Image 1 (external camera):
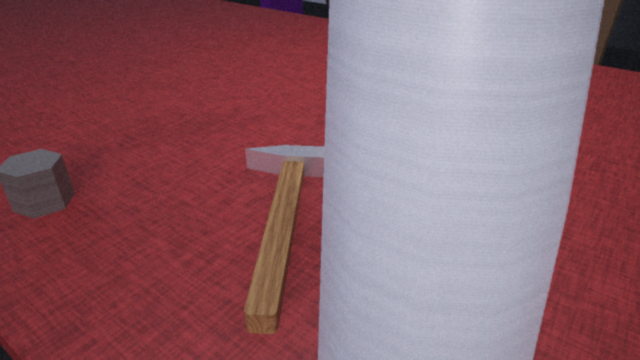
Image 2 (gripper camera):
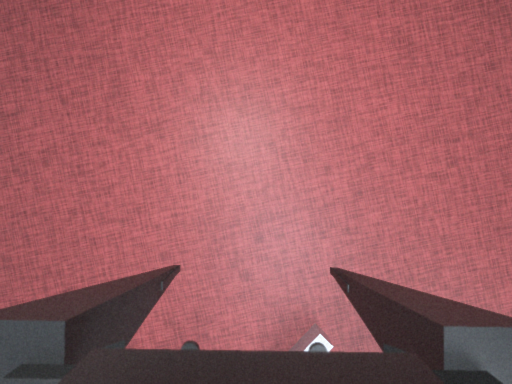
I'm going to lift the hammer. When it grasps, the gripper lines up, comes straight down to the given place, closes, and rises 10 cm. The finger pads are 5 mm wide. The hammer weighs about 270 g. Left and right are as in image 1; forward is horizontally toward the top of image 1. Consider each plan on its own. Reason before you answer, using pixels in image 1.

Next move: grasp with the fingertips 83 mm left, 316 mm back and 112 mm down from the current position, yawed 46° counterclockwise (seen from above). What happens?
Open fingertips: (172, 304) and (347, 314)
Their height above the table: 7 mm
Way in: clear.
The fingers overlap it by 9 mm from their tips.
Width at the pads: 18 mm
Once gripped, the pads press on it head-on.
Weight: about 270 g
Center of mass: (296, 167), 168 mm horizontally from the middle of where it's gripped
That's more twist than the pads can resist.
Answer: It swings in the fingers, since they grip too far from its center of mass.

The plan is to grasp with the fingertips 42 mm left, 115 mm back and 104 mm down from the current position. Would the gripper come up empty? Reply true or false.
Open fingertips: (291, 129) and (362, 168)
Their height above the table: 14 mm
Way in: clear.
The fingers overlap it by 7 mm from their tips.
They only catch its edge, so the first finger pushes it aside.
Answer: true

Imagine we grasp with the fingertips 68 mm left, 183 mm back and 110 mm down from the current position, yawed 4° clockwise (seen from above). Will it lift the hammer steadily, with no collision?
Open fingertips: (263, 164) and (332, 220)
Their height above the table: 9 mm
Way in: a finger hits the hammer at (262, 152).
Answer: No.

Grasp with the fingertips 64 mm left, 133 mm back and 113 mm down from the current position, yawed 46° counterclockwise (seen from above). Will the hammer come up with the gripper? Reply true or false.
Open fingertips: (245, 161) and (356, 166)
Their height above the table: 6 mm
Way in: clear.
The fingers overlap it by 15 mm from their tips.
Width at the pads: 83 mm
Once gripped, the pads press on it about 5° from head-on.
Weight: about 270 g
Center of mass: (296, 167), 21 mm horizontally from the middle of where it's gripped
The pads can hold that.
Answer: true

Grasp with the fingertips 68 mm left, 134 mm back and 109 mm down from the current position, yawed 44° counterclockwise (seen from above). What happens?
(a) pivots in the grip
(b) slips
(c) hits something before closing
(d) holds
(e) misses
Open fingertips: (242, 156) and (352, 164)
Their height above the table: 10 mm
Way in: clear.
The fingers overlap it by 11 mm from their tips.
They meet a corner or a slope.
That's too steep for friction to hold.
Answer: b
